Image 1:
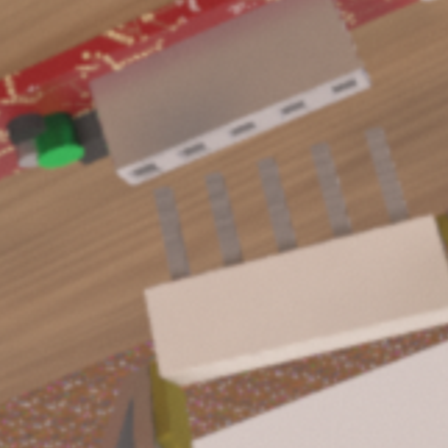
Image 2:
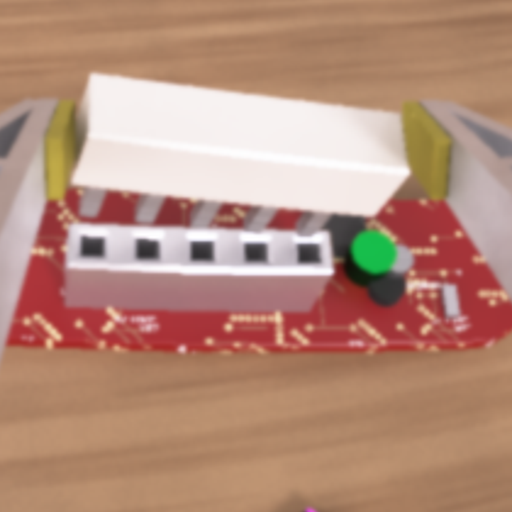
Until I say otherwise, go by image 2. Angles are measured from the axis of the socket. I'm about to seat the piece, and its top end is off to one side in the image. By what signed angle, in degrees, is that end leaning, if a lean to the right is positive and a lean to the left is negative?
6.1°
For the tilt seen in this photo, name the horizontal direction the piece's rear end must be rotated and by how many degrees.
Left, 6.1°
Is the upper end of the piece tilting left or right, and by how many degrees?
Right, 6.1 degrees
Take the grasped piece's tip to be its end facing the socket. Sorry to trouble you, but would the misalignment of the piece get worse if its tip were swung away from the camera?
No
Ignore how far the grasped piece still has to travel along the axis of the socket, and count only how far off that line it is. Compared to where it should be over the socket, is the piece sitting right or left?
left
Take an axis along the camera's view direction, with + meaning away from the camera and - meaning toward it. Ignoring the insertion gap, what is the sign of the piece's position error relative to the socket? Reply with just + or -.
+
